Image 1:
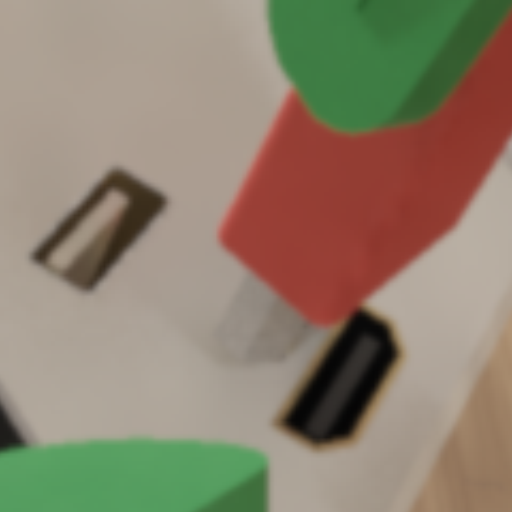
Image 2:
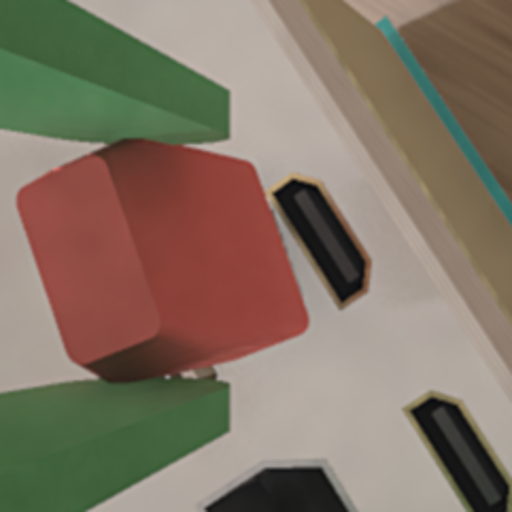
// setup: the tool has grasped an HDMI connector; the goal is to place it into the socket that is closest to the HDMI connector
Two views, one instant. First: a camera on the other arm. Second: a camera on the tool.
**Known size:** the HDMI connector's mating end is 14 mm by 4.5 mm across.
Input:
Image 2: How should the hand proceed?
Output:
Roll the HDMI connector 13 degrees anticlockwise, as seen from its tail end. Shift the HDMI connector 2.9 mm toward the top of the picture and 5.1 mm toward the viewer. Then slide it straight in.

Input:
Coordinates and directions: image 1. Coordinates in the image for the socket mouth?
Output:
[348, 378]

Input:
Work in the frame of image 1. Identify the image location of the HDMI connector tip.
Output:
[294, 312]

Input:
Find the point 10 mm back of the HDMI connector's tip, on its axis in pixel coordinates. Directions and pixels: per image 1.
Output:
[346, 222]

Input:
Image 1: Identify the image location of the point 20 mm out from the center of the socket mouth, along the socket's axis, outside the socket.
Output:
[460, 197]

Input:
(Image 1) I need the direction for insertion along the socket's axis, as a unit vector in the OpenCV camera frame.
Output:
[-0.44, 0.69, 0.58]

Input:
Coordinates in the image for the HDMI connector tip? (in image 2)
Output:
[270, 260]

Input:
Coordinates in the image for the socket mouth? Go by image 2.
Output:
[324, 235]

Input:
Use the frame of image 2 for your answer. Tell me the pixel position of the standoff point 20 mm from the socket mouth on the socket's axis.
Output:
[254, 230]

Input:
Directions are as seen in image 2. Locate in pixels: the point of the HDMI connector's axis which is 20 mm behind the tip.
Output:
[190, 260]

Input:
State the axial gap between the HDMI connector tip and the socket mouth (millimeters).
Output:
2.2

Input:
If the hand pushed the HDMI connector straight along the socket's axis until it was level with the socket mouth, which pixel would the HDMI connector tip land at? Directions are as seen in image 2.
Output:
[278, 260]

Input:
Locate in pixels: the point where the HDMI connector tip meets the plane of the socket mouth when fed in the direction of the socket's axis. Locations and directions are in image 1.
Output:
[283, 331]
